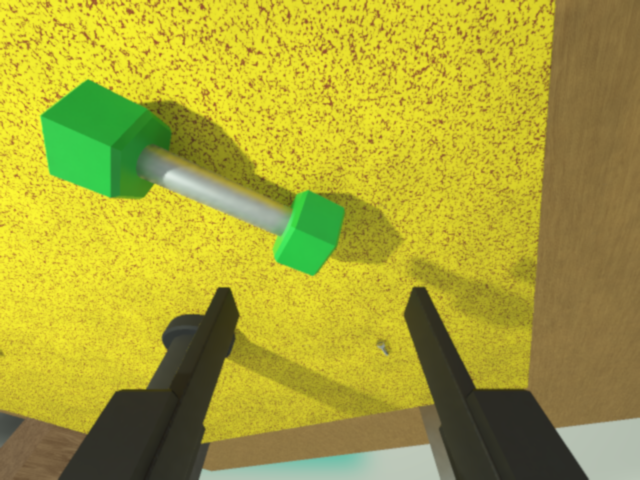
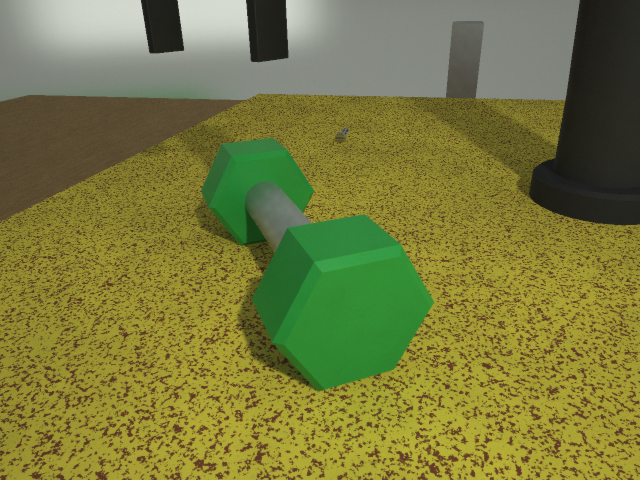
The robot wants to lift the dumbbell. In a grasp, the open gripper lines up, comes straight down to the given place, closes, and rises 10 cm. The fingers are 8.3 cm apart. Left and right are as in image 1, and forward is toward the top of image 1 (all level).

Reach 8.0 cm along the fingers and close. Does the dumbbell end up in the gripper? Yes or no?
No
